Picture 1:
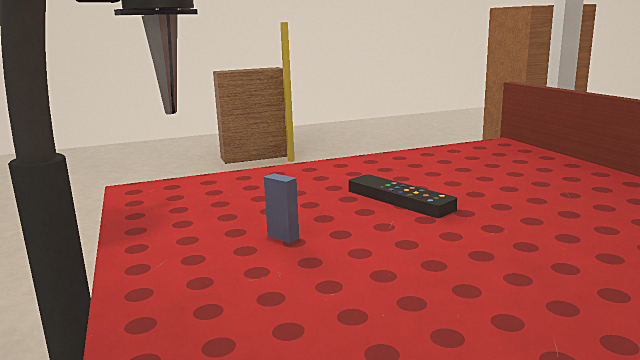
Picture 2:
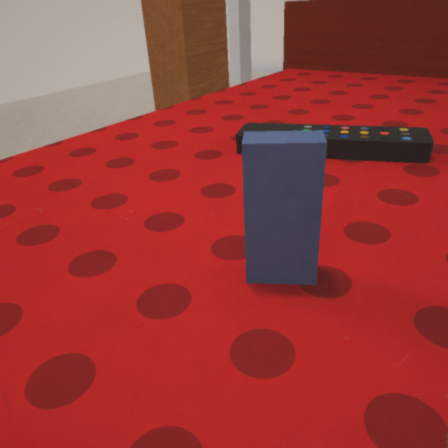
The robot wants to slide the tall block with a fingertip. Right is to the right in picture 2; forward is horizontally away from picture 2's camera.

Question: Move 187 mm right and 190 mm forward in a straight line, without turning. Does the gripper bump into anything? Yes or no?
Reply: No
